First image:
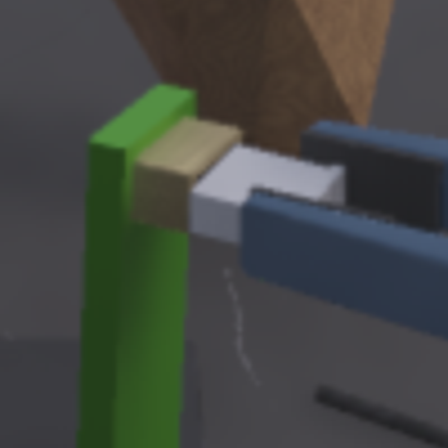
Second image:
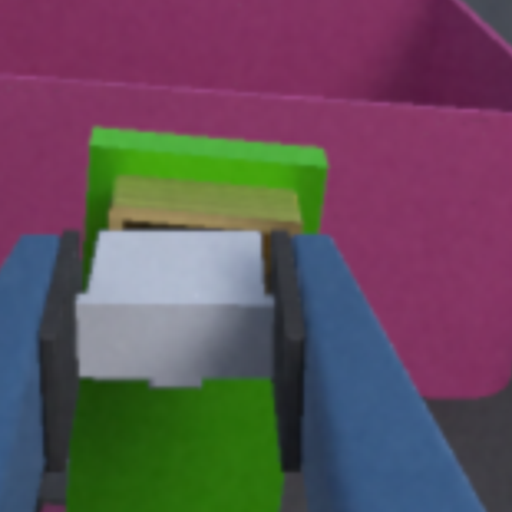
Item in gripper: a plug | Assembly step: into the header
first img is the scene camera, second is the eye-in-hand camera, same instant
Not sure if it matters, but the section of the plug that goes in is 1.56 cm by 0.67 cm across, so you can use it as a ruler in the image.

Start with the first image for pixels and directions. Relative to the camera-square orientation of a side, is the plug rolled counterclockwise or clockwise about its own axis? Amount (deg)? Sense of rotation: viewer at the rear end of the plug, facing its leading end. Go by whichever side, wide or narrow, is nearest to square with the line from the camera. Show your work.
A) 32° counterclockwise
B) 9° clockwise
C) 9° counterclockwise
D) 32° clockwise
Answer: Across its leading end, its midline runs from x=211, y=207 to x=212, y=167
Square to the camera, that would run from x=206, y=209 to x=217, y=165
So it's rolled about 32° counterclockwise
Answer: A

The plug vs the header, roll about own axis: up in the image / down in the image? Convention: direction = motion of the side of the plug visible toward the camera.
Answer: Down

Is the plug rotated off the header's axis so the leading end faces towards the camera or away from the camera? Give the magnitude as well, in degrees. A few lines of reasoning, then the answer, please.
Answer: If it were straight, the plug would be seen about 69° from end-on
It's seen about 69° from end-on
Its rear end leans 69 - 69 = 0°
Answer: 0°

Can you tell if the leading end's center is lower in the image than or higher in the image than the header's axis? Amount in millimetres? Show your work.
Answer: Leading end at x=211, y=187, header at x=216, y=181
Gap along the axis ≈ 0.3 mm
Pushed straight in, it lands at x=210, y=187
Its miss has a component of 6.7 px down in the image
Scale that way ≈ 6.76 px/mm
Offset = 6.7 / 6.76 = 1.0 mm
Answer: Lower, 1.0 mm

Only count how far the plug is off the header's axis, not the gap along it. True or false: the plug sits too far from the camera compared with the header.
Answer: False

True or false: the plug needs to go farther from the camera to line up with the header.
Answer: True

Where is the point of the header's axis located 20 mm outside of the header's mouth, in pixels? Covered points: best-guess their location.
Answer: x=340, y=210

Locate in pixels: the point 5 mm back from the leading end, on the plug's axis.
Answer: x=242, y=195

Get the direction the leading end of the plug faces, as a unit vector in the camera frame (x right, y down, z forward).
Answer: [-0.90, -0.17, 0.41]

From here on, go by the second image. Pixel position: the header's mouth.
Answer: x=202, y=261

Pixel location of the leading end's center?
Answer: x=180, y=261

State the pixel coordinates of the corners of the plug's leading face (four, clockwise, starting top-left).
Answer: x=100, y=229, x=259, y=230, x=258, y=292, x=102, y=291

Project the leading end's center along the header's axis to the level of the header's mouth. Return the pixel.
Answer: x=180, y=260

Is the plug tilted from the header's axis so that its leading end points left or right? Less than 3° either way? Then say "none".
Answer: none

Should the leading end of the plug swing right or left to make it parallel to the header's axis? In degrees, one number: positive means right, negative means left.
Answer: -1
